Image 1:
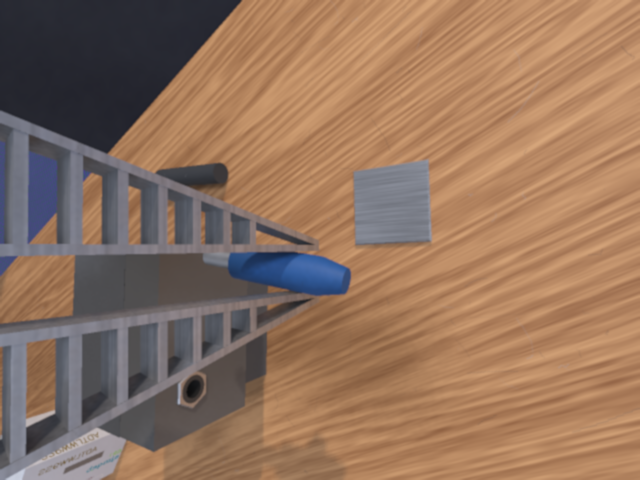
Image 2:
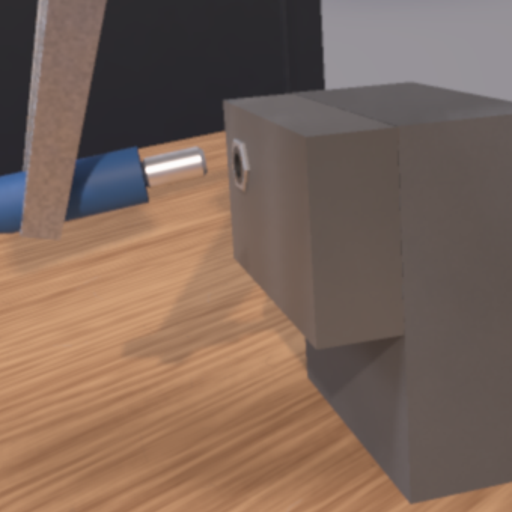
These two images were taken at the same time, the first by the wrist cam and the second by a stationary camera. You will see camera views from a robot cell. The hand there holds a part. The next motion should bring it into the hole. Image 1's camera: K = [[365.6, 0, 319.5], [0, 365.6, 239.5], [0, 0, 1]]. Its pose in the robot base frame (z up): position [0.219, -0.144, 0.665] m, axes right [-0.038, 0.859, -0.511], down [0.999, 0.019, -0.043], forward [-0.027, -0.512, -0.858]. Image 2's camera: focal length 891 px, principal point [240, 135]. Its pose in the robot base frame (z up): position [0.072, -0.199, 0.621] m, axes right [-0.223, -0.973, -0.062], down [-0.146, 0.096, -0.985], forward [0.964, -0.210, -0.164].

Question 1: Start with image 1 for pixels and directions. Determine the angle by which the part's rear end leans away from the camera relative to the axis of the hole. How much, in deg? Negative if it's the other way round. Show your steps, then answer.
Tip at [207, 254]
30 mm back along its center line: [301, 272]
If it were straight, that would be at [293, 255]
The difference has a component of 12.5 px away from the camera
At about 2.4 px/mm, that's 12.5 / 2.4 = 5.2 mm
Its rear end leans asin(5.2 / 30) = 10° that way, so its tip points toward the camera
=> +10

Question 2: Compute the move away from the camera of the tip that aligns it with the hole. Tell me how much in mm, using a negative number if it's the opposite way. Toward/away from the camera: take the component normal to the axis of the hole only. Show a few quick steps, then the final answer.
Image 1: tip at [207, 254], hole at [193, 388]
Image 2: tip at [205, 160], hole at [237, 165]
Let g be the gap along the axis, d the offset away from image 1's camera, and s the offset downward in image 1
s ≈ -39.6 mm
In image 1 it looks -9.8 mm out along the axis: 0.7 g + 0.7 d + 0.15 s = -9.8
In image 2 it looks -1.4 mm across the axis (down is positive): 0.89 d - 0.46 s = -1.4
Solving: g = 16.5 mm, d = -22.0 mm
=> +22.0

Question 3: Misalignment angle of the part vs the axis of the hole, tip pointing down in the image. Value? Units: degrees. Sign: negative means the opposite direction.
-6

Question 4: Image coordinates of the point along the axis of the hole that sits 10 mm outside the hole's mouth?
[215, 395]

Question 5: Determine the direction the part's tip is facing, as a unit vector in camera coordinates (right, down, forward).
[-0.91, -0.14, 0.39]

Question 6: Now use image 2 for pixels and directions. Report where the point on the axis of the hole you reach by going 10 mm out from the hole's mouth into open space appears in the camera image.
[194, 170]

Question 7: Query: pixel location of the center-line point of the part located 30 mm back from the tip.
[34, 199]

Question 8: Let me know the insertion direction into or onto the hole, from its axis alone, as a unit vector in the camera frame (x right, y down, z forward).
[0.96, -0.10, 0.24]

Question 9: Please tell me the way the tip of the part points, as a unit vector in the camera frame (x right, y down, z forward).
[0.97, -0.22, 0.08]

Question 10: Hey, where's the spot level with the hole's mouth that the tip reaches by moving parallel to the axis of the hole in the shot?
[296, 150]

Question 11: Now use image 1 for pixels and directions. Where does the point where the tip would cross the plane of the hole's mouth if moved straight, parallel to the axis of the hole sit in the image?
[169, 254]

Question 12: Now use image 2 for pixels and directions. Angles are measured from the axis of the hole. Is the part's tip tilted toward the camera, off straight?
Yes.

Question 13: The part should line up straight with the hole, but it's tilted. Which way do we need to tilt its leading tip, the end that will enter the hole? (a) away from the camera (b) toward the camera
a
